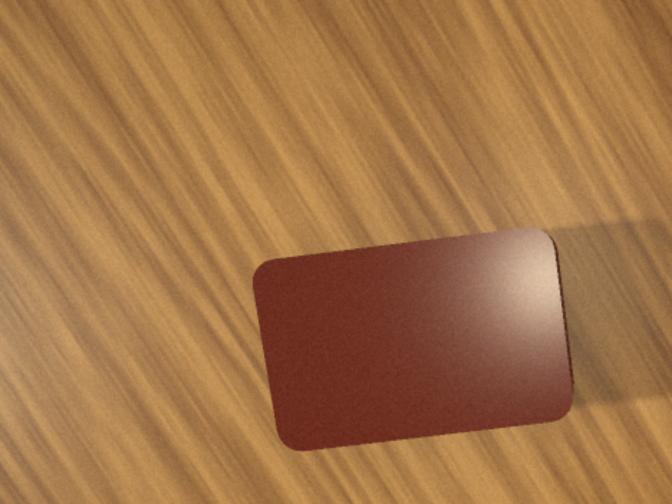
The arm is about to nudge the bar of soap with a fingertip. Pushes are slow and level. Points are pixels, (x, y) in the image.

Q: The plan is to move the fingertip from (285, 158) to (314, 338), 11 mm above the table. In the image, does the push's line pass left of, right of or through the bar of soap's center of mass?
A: Left of it

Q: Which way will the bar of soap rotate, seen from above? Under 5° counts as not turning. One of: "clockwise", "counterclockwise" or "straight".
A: counterclockwise
